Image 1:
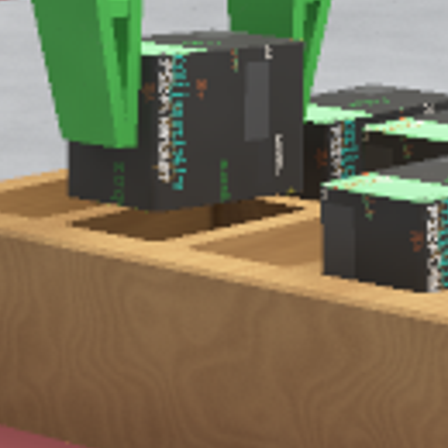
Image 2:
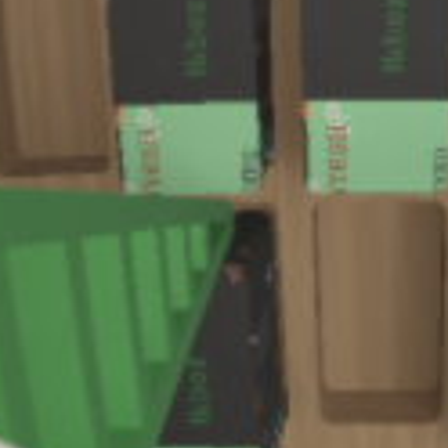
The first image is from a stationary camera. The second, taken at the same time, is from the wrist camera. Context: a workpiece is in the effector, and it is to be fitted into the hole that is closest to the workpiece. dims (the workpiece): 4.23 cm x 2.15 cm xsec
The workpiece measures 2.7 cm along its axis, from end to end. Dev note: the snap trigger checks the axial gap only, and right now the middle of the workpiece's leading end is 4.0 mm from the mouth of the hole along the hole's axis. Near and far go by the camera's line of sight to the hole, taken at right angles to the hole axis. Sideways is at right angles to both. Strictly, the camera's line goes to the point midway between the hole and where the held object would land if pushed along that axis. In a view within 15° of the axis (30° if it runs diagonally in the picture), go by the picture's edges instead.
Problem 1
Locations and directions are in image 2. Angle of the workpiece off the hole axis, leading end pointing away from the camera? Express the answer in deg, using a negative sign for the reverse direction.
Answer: 2.3
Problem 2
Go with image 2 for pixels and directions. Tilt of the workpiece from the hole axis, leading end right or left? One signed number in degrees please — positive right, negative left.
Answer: 1.2
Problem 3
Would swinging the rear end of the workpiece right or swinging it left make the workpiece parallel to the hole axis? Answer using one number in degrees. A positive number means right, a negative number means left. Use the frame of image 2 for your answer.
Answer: 1.2
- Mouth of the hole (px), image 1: (186, 216)
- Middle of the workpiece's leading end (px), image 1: (185, 193)
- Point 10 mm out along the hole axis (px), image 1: (185, 160)
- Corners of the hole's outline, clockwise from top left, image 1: (58, 224), (214, 191), (311, 208), (156, 242)
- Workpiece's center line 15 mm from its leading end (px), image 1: (186, 109)
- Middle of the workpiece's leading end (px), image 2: (216, 329)
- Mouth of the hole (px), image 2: (220, 319)
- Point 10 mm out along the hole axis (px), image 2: (210, 345)
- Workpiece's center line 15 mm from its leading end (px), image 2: (200, 368)
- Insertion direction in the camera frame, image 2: [-0.02, -0.43, 0.90]
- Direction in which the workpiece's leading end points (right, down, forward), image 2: [-0.02, -0.39, 0.92]
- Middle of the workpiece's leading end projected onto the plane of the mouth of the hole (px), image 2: (220, 319)
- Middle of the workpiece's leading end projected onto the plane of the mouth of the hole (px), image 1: (186, 216)
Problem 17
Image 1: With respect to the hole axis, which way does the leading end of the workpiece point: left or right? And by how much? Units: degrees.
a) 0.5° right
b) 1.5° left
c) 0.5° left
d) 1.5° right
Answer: b
